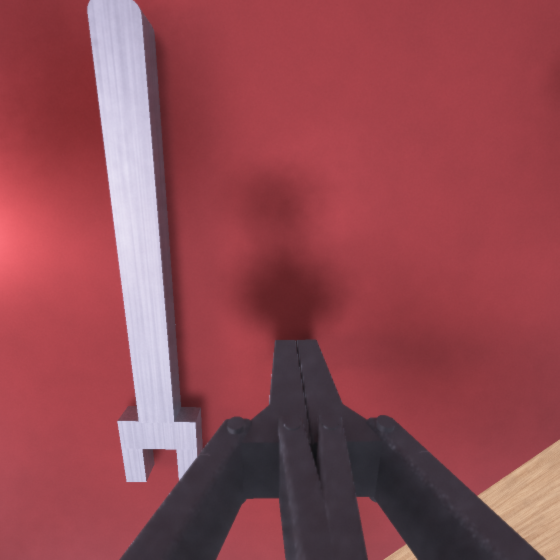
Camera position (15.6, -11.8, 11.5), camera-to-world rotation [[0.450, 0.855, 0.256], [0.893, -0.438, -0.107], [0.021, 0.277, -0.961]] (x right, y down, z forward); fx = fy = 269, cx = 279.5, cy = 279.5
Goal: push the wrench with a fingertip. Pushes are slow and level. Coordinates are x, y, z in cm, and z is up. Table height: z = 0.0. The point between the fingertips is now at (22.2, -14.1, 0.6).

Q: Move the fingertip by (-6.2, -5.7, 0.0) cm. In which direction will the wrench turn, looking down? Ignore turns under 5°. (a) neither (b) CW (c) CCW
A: a
